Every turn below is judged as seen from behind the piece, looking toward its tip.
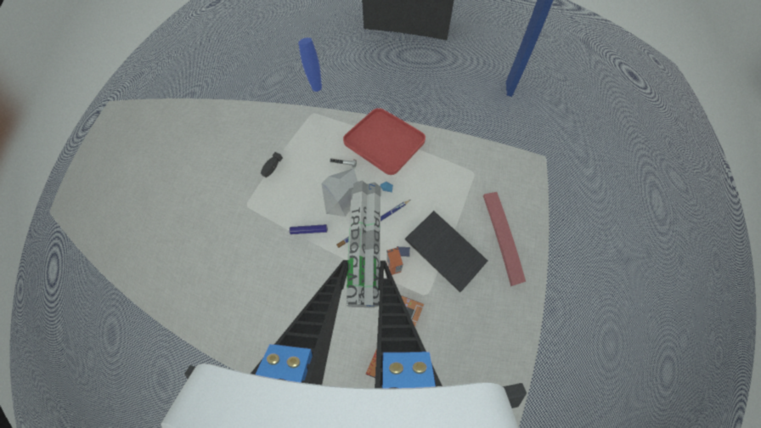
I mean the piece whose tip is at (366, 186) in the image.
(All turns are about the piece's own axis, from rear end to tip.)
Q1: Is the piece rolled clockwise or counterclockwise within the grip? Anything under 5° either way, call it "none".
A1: counterclockwise
